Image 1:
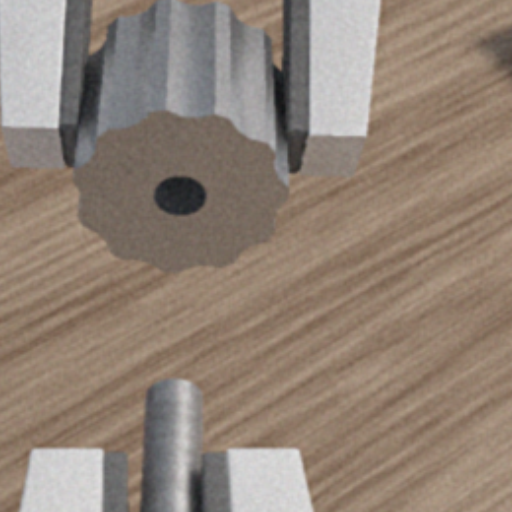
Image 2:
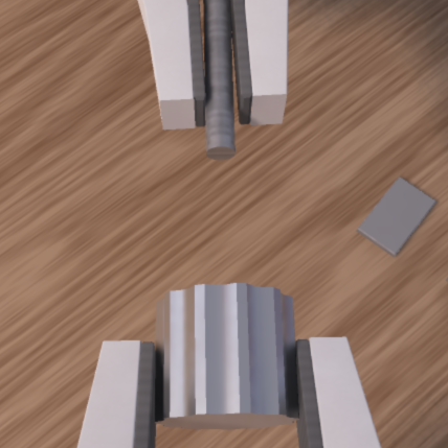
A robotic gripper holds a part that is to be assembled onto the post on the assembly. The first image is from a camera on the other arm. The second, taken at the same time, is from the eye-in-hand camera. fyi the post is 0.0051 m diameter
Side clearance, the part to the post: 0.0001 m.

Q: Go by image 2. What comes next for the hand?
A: It's lined up and straight, so slide it straight on.
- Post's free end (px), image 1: [174, 397]
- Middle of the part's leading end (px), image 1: [180, 196]
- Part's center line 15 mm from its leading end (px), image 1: [183, 104]
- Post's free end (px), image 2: [220, 153]
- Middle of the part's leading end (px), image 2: [224, 303]
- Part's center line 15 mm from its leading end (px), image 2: [226, 396]
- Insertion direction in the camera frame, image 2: [-0.02, -0.95, 0.32]
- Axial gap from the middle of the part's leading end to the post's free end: 26.8 mm
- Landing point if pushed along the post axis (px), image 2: [220, 153]
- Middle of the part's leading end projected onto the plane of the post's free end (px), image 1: [174, 398]
